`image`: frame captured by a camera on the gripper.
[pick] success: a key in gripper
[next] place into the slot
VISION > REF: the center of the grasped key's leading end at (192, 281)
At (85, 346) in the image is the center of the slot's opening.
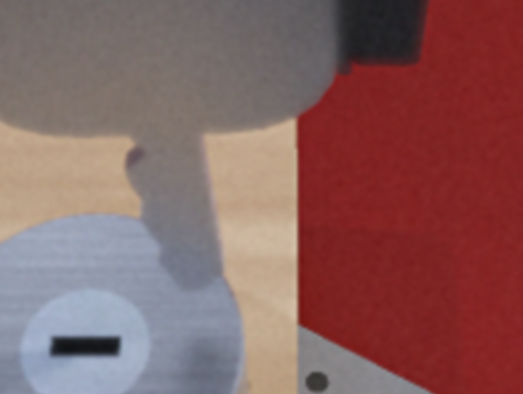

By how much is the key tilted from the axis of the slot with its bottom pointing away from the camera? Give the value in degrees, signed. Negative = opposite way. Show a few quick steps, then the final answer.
Bottom at (192, 281)
30 mm back along its center line: (143, 69)
If it were straight, that would be at (163, 82)
The difference has a component of 17.6 px away from the camera
At about 11.08 px/mm, that's 17.6 / 11.08 = 1.6 mm
Its tail end leans asin(1.6 / 30) = 3° that way, so its bottom points towards the camera
Final answer: -3
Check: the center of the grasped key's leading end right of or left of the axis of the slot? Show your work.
Bottom at (192, 281), slot at (85, 346)
Gap along the axis ≈ 7.4 mm
Pushed straight in, it lands at (198, 317)
Its miss has a component of 116.6 px right
Scale that way ≈ 10.36 px/mm
Offset = 116.6 / 10.36 = 11.3 mm
Final answer: Right
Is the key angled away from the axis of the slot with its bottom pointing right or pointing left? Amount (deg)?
2 degrees right
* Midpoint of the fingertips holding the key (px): (124, 9)
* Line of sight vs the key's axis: 31 degrees
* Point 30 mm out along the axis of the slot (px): (26, 177)
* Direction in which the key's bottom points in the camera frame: [0.05, 0.55, 0.83]
